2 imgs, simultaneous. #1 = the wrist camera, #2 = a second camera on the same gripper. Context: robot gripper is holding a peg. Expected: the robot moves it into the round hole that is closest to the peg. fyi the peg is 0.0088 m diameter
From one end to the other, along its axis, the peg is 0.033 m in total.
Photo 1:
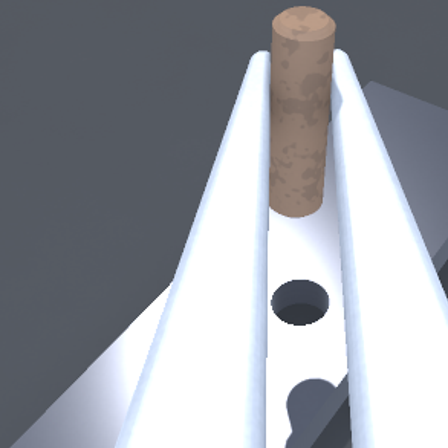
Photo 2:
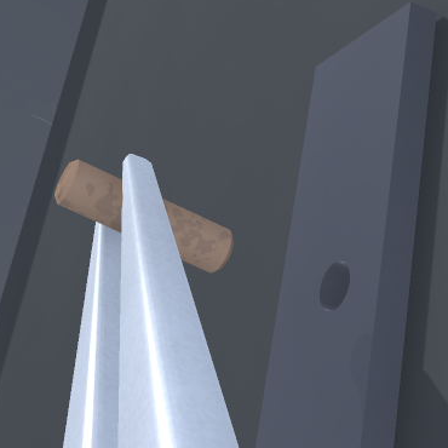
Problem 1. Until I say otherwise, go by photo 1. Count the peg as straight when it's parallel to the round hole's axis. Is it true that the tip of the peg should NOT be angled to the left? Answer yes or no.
yes

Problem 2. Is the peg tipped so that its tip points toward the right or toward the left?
Its tip points toward the left.

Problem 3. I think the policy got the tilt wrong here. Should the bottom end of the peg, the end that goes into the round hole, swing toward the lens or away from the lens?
away

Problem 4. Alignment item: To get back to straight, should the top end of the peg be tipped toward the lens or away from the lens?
The top end should be tipped 4° toward the lens.

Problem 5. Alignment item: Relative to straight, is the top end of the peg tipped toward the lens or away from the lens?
The top end is tipped 4° away from the lens.

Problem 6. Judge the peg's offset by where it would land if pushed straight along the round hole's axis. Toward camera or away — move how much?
1 mm away from the camera.

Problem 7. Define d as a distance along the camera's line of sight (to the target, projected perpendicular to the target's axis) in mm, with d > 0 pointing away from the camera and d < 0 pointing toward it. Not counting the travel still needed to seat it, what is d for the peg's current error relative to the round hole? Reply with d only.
-1
